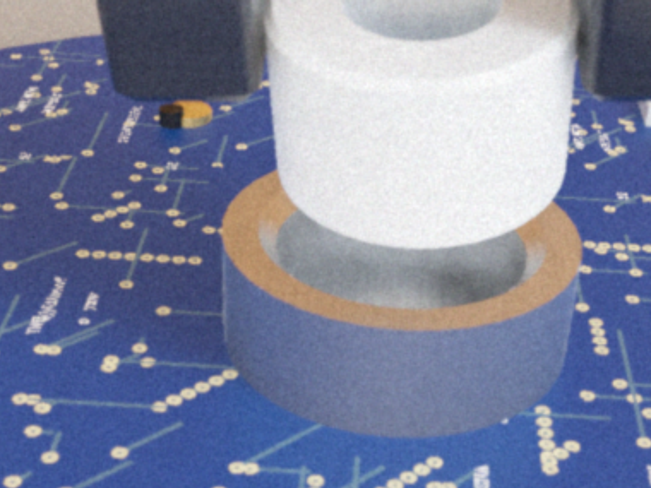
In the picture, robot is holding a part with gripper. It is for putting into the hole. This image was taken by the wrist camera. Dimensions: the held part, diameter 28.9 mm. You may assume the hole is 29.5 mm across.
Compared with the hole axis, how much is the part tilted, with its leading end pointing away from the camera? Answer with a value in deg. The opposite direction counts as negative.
9.2
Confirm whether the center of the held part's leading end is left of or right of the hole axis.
right
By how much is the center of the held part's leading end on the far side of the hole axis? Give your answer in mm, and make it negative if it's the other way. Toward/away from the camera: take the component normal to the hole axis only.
-12.5
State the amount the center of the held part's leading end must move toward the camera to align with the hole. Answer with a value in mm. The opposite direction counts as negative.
-12.5
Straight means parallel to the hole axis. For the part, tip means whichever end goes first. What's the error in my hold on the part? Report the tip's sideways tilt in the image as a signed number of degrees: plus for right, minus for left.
3.9°
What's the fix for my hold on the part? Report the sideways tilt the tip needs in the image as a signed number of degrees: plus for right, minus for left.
-3.9°
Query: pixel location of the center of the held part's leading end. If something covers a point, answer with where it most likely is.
(421, 157)
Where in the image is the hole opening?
(403, 231)
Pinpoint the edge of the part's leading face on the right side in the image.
(564, 161)
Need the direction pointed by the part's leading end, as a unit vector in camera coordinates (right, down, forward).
[0.00, 0.69, 0.72]
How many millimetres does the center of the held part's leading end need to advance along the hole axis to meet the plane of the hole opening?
15.4 mm
